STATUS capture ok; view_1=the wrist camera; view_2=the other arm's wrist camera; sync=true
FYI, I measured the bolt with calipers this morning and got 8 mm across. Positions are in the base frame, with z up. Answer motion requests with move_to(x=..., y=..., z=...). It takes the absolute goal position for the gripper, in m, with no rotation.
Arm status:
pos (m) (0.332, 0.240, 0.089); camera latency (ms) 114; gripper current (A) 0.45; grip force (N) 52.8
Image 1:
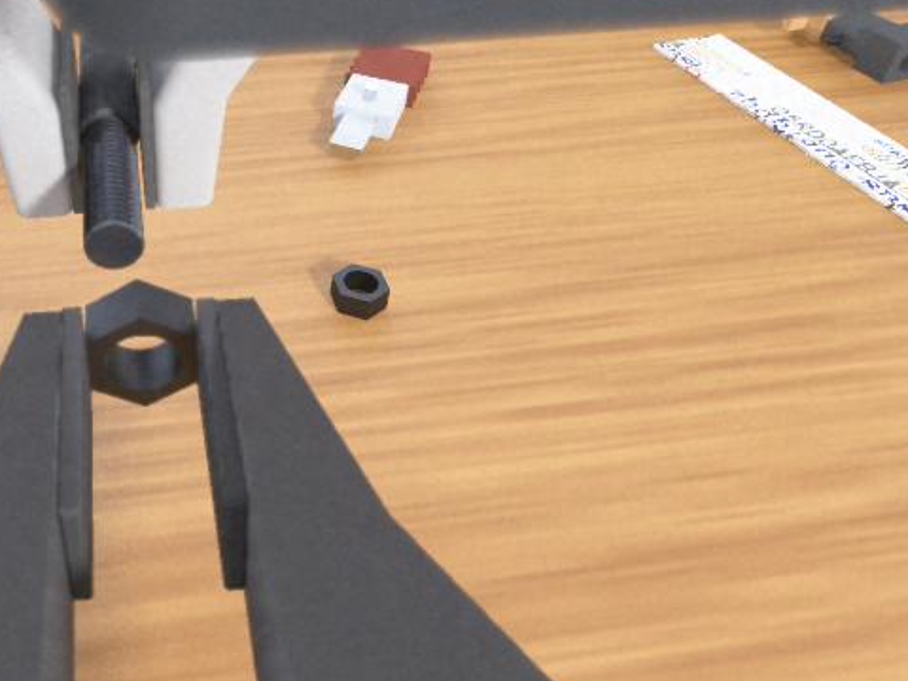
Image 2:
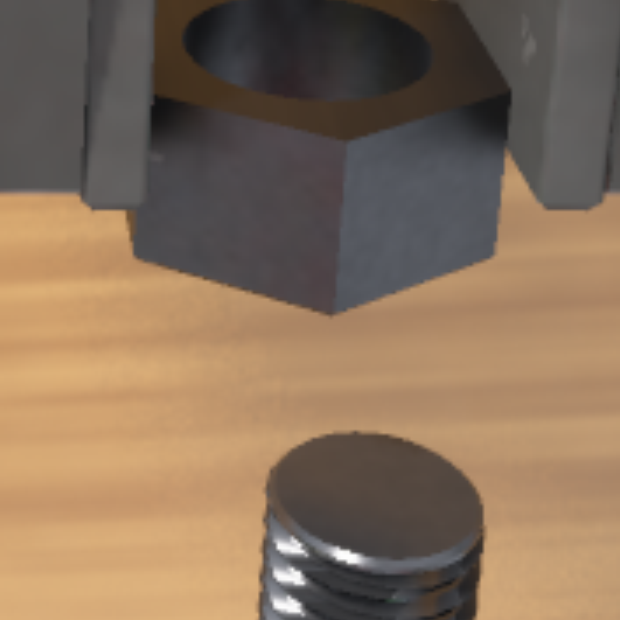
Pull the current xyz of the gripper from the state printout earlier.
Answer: (0.332, 0.240, 0.089)

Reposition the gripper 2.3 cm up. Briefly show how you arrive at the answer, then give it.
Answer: Now at (0.332, 0.240, 0.089)
Move by (0.000, 0.000, 0.023)
x: 0.332 + 0.000 = 0.332
y: 0.240 + 0.000 = 0.240
z: 0.089 + 0.023 = 0.112
=> move_to(x=0.332, y=0.240, z=0.112)
